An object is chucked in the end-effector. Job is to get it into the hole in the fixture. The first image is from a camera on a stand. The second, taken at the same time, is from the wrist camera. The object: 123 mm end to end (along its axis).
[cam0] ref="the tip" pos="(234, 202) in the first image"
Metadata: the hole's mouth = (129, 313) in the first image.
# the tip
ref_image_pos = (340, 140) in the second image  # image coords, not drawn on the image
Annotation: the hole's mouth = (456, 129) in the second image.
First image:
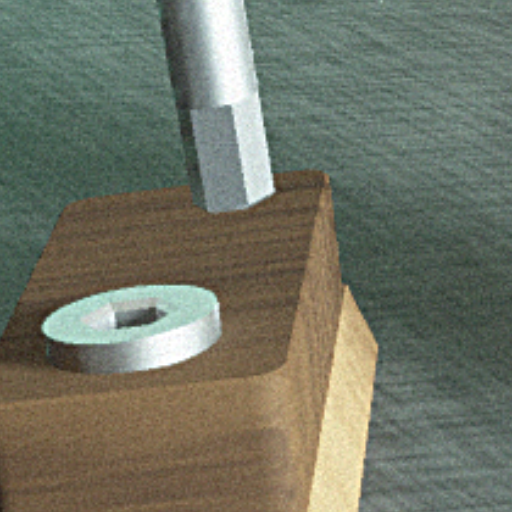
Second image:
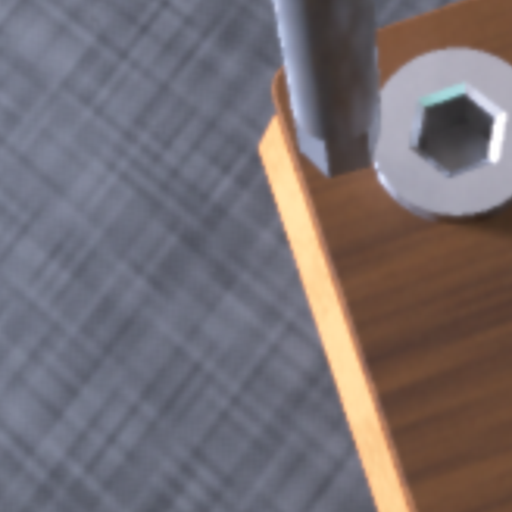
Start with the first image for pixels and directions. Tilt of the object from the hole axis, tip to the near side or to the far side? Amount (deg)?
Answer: 0.3° to the near side
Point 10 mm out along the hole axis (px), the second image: (453, 93)
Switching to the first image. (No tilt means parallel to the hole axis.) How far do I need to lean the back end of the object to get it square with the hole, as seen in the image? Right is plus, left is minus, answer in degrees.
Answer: 2.2°
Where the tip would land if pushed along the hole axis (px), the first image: (246, 298)
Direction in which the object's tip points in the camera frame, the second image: [0.01, 0.48, 0.88]
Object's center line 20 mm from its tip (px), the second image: (330, 56)
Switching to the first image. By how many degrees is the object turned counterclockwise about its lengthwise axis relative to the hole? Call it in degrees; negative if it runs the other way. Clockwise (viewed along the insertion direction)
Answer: -3.7
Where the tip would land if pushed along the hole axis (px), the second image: (348, 173)
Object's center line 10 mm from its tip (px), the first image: (216, 96)
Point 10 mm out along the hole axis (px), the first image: (114, 212)
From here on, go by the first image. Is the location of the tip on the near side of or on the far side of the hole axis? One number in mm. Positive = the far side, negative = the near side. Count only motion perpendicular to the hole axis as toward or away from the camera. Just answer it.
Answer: -1.1
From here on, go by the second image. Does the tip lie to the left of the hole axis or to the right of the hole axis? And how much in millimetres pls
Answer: 10.7 mm left
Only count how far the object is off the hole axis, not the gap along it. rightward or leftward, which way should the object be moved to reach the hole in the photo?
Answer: rightward
